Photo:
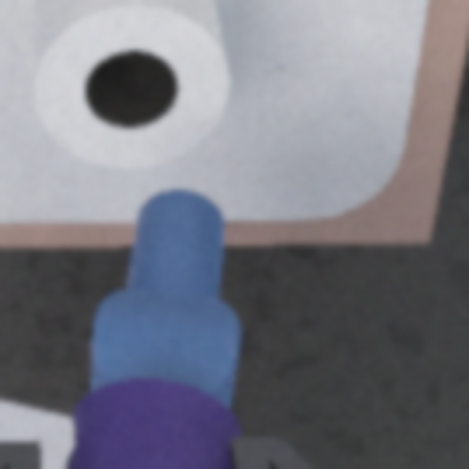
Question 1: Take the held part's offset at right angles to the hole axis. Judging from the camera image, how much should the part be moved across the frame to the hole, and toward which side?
3.4 mm toward the left
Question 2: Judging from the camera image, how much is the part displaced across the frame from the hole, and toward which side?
3.4 mm toward the right
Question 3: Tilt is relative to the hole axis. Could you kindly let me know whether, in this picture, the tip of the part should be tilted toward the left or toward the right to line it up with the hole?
The tip should be tilted toward the left.
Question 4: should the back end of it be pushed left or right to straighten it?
right
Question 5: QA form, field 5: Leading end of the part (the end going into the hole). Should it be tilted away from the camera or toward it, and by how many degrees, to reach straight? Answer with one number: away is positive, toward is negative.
7°
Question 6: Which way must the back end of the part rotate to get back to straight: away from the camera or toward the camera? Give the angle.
Toward the camera, 7°
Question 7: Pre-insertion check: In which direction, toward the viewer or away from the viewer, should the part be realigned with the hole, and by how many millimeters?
Toward the viewer, 4.7 mm
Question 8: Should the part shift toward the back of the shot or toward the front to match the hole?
Toward the front
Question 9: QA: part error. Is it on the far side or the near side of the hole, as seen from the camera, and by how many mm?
Far side, 4.7 mm
